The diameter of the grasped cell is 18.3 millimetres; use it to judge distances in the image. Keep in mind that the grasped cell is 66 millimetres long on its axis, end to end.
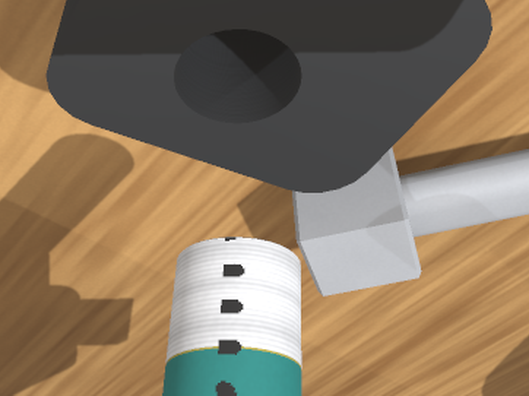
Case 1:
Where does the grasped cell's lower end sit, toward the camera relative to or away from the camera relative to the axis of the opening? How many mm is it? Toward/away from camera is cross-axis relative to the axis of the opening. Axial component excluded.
away, 17 mm

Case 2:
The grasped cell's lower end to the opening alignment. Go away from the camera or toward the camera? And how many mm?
toward, 17 mm

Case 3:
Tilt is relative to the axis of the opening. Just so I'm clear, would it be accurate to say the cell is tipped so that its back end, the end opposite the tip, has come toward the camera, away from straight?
No

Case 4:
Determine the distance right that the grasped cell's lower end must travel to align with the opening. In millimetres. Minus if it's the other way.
0
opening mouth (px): (238, 78)
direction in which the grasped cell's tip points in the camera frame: [0.01, -0.77, 0.64]
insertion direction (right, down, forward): [-0.06, -0.65, 0.76]

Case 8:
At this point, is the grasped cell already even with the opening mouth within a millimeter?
no
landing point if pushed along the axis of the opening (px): (237, 153)
